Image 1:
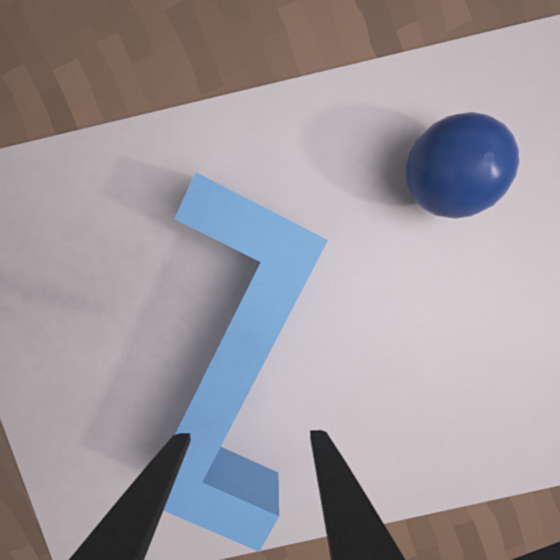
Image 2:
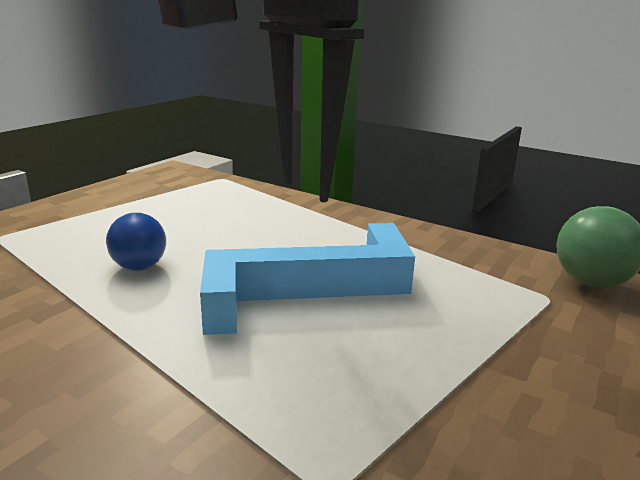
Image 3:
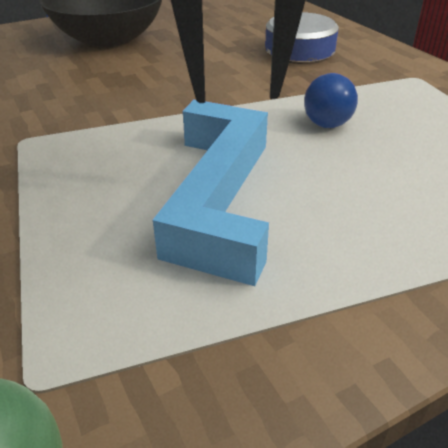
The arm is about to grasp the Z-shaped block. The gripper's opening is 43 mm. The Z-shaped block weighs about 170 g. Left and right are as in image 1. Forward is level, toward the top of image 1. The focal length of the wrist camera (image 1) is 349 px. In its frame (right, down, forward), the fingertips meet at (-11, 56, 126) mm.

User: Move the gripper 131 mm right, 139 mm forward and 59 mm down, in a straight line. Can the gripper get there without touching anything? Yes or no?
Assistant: No

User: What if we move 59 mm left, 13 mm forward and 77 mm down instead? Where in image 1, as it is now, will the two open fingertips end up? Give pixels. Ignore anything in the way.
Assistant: (118, 338) and (194, 336)

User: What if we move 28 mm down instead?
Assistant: (205, 399) and (303, 396)

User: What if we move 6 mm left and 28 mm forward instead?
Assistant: (169, 363) and (292, 360)

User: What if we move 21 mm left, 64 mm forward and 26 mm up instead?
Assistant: (76, 267) and (242, 264)

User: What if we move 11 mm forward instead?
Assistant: (189, 409) and (310, 406)

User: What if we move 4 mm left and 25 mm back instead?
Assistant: (182, 500) and (297, 497)

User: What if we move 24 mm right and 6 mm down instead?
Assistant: (257, 427) and (370, 424)

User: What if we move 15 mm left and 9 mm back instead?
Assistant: (150, 459) and (268, 456)
